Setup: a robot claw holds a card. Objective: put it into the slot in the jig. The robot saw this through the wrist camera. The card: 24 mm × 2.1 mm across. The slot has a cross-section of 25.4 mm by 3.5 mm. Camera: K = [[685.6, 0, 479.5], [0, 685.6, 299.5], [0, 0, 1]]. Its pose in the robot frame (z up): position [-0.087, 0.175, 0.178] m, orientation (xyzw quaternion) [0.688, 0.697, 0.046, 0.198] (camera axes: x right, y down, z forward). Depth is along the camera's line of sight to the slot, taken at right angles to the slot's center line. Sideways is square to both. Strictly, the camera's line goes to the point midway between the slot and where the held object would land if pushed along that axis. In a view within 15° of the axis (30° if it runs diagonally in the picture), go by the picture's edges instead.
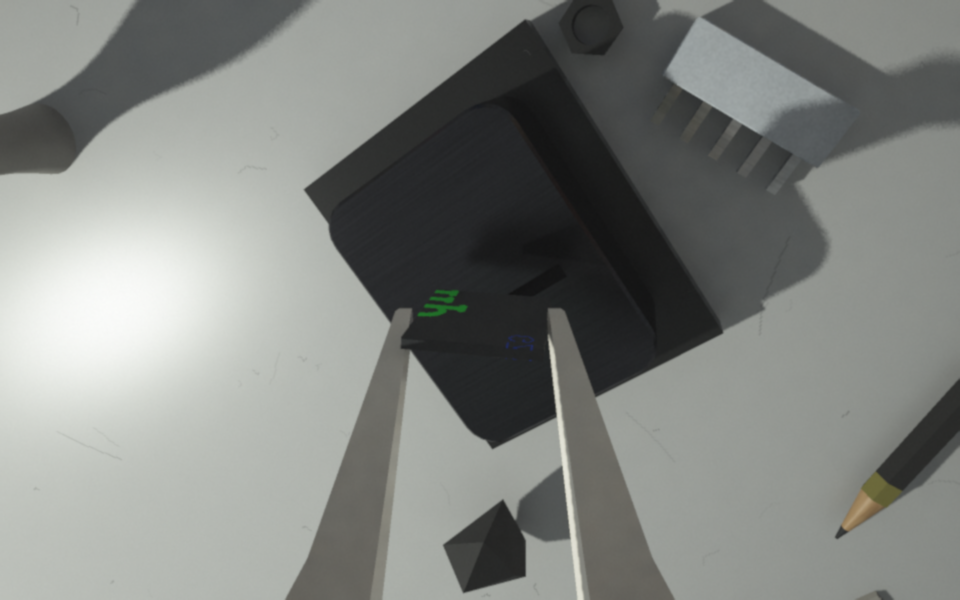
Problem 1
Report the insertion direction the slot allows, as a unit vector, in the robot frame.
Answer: [0.00, 0.00, -1.00]
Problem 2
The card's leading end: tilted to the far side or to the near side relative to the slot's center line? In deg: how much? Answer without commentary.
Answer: far side, 6 degrees
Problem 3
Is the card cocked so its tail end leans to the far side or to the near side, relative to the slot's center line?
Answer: near side
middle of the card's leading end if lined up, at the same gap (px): (506, 316)
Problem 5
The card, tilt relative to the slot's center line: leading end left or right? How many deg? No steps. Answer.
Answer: left, 2 degrees
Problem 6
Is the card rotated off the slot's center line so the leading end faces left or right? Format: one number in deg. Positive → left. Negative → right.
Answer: 2
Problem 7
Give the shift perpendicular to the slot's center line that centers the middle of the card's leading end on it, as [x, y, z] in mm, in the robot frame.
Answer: [4.1, 2.7, 0.0]
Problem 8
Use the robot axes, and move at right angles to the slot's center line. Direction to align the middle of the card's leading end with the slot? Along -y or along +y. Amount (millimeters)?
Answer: +y, 2.7 mm
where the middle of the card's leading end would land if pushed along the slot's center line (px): (503, 280)
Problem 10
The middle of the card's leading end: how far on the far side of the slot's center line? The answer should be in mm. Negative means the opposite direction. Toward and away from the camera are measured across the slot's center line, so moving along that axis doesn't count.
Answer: -2.4
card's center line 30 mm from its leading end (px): (472, 345)
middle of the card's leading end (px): (493, 297)
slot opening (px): (516, 297)
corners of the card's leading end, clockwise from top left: (437, 288), (551, 297), (550, 307), (437, 298)
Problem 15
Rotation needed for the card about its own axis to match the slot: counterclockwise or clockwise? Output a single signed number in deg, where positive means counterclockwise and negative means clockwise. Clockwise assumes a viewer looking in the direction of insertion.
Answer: 37
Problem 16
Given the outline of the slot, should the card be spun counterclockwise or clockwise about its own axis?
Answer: counterclockwise
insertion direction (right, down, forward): [0.21, -0.34, 0.92]
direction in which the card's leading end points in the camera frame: [0.14, -0.27, 0.95]
